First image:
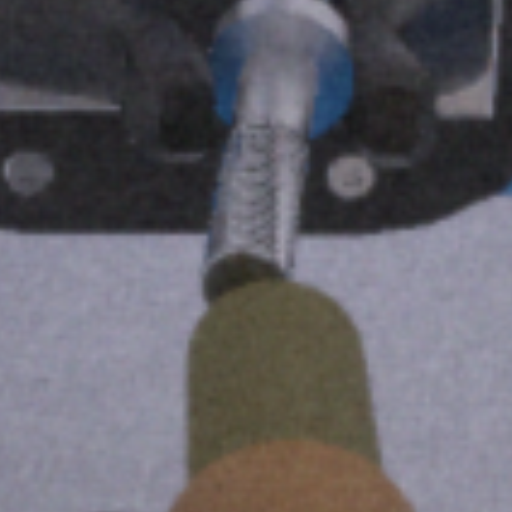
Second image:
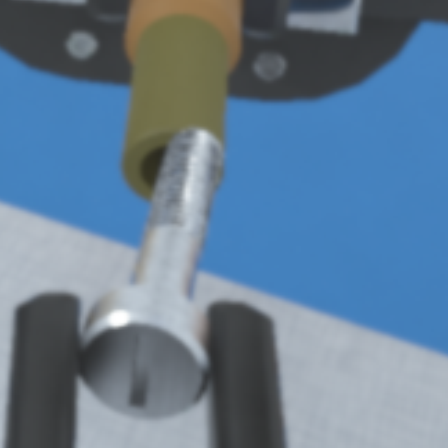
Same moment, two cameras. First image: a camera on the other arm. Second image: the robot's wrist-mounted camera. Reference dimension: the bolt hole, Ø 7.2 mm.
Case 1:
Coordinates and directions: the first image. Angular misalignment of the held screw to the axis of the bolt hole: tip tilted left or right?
left
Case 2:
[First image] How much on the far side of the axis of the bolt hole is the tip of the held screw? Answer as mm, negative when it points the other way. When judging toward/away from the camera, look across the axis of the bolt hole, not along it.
-4.4
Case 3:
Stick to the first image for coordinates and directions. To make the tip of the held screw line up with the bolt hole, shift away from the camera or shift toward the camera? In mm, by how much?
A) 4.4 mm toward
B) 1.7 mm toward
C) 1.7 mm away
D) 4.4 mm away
D
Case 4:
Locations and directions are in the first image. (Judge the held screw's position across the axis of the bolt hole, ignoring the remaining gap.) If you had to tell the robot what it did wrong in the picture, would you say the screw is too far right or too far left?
I'd say it's too far left.
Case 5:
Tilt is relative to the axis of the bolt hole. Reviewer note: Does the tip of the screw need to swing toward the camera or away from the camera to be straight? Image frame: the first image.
The tip needs to swing 6° toward the camera.
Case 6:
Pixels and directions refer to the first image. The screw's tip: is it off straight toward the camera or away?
Away, by 6°.
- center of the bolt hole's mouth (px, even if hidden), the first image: [275, 358]
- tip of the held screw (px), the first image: [244, 288]
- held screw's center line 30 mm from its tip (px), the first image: [277, 87]
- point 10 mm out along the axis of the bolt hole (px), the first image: [270, 294]
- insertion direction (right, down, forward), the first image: [0.00, 0.31, -0.95]
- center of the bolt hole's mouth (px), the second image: [171, 170]
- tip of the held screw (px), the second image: [195, 151]
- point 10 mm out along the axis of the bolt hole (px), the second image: [166, 232]
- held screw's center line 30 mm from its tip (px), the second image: [152, 326]
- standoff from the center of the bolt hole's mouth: 1.4 mm
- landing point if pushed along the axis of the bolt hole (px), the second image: [195, 143]
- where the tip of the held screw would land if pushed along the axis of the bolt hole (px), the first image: [244, 297]
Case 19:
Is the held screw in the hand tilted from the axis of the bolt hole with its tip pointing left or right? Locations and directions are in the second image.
right
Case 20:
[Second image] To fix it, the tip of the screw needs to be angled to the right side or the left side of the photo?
It needs to be angled to the left side.
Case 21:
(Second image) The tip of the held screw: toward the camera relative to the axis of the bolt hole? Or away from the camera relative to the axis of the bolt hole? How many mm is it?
toward, 4.1 mm
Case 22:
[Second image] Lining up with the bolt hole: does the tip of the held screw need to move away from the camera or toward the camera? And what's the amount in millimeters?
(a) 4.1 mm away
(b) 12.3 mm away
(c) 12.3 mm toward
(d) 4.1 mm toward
a
